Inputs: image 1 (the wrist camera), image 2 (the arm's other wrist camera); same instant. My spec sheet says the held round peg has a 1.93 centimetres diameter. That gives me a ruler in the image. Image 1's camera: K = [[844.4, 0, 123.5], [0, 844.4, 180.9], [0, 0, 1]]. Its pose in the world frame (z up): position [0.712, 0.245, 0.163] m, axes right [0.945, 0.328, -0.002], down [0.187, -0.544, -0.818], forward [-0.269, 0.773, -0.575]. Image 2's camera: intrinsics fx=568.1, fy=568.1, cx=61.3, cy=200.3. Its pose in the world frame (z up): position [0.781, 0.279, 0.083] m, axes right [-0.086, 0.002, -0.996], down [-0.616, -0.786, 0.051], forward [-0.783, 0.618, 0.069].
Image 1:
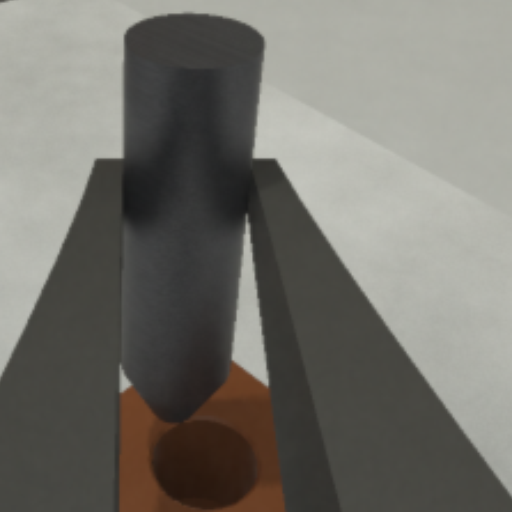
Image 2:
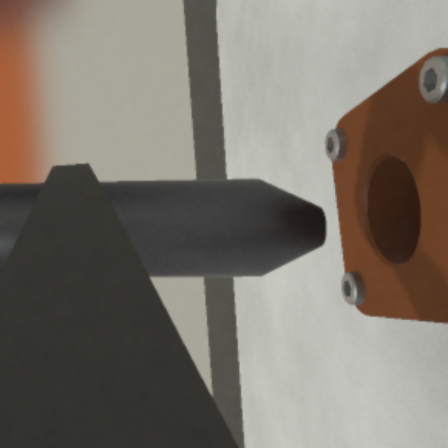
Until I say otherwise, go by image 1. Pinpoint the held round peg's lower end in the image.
(173, 406)

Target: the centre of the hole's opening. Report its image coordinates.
(204, 460)

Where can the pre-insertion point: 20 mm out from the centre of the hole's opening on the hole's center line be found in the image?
(211, 386)

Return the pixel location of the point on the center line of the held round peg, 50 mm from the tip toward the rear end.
(186, 173)

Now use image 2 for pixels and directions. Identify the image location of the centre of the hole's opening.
(388, 210)

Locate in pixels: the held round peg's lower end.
(319, 226)

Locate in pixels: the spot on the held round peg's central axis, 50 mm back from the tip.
(63, 229)

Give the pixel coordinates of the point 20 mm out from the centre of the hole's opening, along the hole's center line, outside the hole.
(276, 216)

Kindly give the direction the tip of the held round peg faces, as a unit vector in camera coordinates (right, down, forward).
[0.99, -0.02, -0.10]

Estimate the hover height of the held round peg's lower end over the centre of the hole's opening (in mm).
10 mm

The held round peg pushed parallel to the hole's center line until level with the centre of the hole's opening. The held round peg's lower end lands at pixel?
(371, 224)

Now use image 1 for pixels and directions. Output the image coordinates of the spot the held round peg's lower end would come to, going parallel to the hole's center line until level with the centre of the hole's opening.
(171, 441)

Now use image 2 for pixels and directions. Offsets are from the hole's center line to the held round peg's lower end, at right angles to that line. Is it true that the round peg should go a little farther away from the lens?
No

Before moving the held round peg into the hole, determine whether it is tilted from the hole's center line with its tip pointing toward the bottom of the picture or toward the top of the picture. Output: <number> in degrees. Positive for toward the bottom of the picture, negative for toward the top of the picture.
2

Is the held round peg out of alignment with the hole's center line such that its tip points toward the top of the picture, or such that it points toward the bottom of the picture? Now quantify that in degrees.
Down, 2°

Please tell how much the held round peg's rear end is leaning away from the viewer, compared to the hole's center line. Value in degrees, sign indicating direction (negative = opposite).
2

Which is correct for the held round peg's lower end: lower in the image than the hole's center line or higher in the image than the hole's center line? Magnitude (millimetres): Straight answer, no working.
Lower, 2 mm

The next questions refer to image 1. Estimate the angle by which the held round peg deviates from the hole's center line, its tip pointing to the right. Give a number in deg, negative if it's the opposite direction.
0

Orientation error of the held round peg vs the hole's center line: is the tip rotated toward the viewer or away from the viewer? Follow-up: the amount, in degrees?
Toward, 3°
